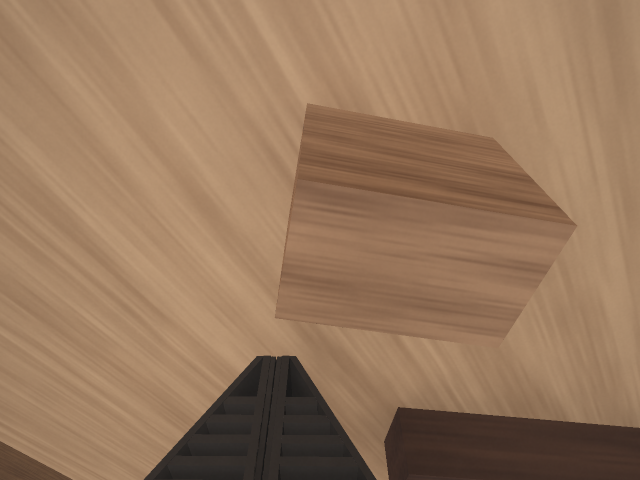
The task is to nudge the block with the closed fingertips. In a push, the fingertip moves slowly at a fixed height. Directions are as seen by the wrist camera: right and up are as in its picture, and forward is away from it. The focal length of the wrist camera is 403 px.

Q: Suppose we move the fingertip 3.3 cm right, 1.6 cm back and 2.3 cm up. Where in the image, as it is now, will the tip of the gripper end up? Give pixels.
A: (451, 283)

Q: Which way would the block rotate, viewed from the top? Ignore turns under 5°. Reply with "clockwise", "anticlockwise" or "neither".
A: anticlockwise

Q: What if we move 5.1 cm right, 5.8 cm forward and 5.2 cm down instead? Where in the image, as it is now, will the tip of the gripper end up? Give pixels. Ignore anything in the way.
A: (434, 465)
